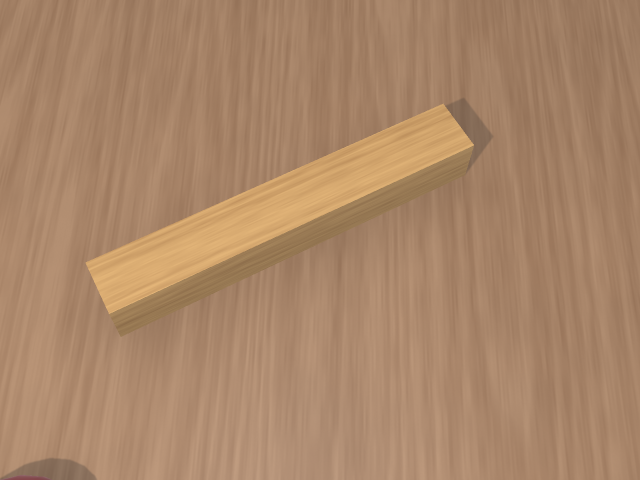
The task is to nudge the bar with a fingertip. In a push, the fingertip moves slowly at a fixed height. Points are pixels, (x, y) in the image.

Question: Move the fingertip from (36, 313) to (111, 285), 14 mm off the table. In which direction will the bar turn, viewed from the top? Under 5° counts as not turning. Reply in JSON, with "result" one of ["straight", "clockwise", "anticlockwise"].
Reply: {"result": "straight"}
